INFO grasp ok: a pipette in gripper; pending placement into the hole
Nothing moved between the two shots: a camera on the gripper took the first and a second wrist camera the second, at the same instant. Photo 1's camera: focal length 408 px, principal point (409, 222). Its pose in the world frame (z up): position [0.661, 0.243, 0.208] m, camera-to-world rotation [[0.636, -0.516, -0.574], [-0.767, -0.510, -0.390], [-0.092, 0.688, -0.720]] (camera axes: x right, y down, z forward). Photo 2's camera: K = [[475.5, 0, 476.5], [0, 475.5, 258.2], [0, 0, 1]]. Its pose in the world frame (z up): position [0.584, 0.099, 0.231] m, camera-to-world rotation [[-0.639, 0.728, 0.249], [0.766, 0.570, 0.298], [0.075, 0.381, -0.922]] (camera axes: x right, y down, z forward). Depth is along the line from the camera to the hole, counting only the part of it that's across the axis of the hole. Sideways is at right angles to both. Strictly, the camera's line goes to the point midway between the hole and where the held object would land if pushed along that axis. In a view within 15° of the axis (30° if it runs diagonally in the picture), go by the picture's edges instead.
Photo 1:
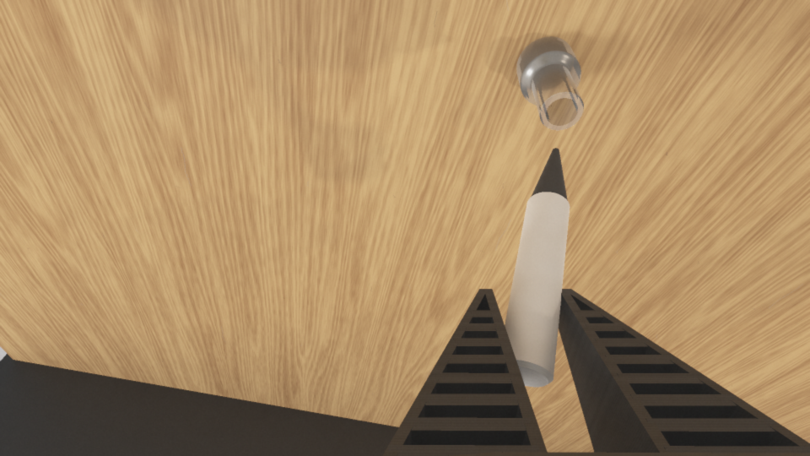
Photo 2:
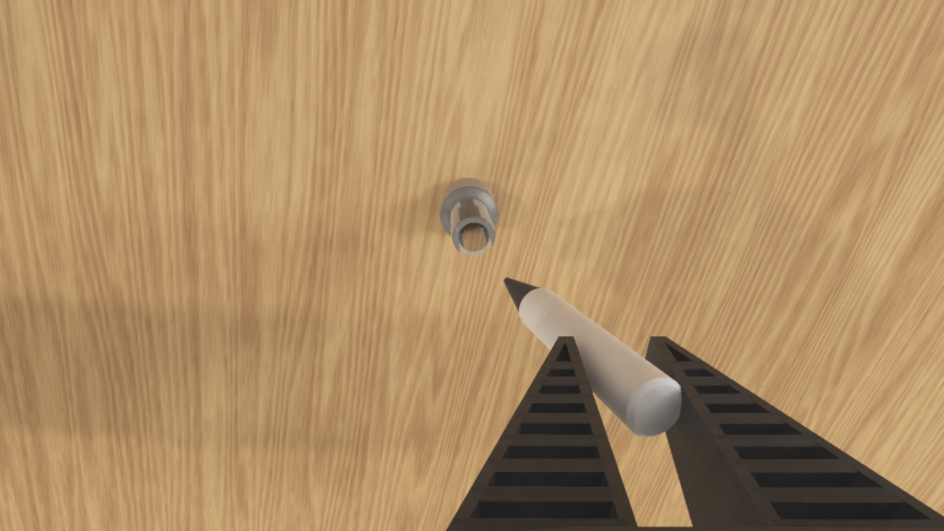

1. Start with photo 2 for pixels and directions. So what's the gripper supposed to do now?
Swing the pipette's tail end 14° left and 4° away from the camera, pivoting on its tip. Move the pipette 7.8 mm left and 5.8 mm toward the camera. Then slide it straight in.
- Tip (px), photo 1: (555, 150)
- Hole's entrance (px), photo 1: (561, 112)
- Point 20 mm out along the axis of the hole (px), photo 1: (571, 138)
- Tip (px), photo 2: (506, 280)
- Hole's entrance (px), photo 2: (473, 237)
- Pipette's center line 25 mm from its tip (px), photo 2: (535, 305)
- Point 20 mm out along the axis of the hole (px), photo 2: (477, 255)
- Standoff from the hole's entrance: 34.8 mm
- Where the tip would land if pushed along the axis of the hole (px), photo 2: (495, 245)
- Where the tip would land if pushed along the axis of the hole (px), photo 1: (541, 103)
